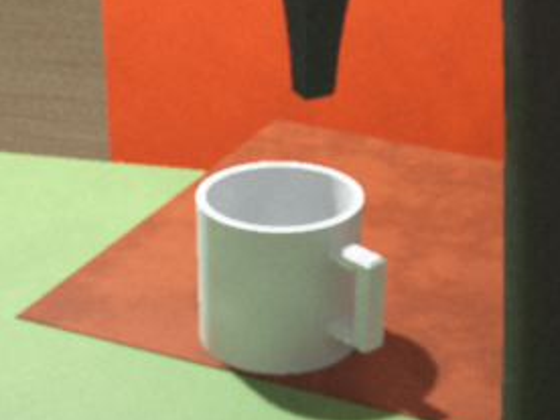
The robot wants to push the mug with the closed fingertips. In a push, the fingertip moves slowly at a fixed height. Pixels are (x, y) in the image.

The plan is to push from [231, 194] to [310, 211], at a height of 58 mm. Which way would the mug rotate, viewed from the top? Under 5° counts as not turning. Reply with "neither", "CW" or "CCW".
CW
